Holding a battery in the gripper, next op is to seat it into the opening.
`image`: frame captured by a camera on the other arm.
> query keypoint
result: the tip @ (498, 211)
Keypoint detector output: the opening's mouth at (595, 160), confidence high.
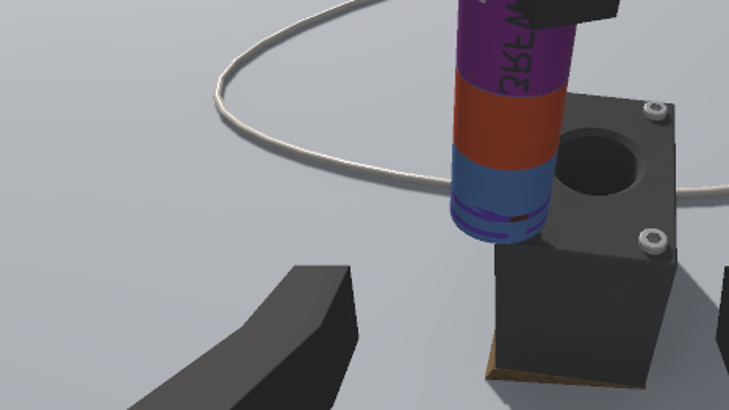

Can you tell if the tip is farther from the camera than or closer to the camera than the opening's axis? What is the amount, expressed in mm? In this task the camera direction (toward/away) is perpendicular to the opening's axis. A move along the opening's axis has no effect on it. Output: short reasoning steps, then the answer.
Tip at (498, 211), opening at (595, 160)
Gap along the axis ≈ 7.4 mm
Pushed straight in, it lands at (498, 234)
Its miss has a component of 81.2 px closer to the camera
Scale that way ≈ 2.99 px/mm
Offset = 81.2 / 2.99 = 27.2 mm
=> 27.2 mm closer
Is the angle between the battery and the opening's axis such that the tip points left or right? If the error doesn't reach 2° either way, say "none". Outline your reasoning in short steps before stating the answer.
Tip at (498, 211)
30 mm back along its center line: (510, 91)
If it were straight, that would be at (498, 100)
The difference has a component of 10.2 px right
At about 5.33 px/mm, that's 10.2 / 5.33 = 1.9 mm
Its back end leans asin(1.9 / 30) = 4° that way, so its tip points left
=> Left
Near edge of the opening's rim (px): (595, 190)
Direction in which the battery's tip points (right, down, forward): [-0.11, 0.78, 0.62]
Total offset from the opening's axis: 34.6 mm
